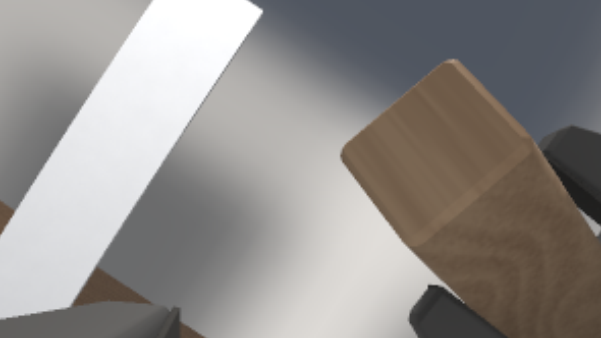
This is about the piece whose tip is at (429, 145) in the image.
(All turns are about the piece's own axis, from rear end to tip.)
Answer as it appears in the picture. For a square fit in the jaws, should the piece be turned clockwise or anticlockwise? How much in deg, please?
15° anticlockwise
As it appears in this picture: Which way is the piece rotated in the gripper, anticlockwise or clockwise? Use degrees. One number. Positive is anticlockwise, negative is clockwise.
-15
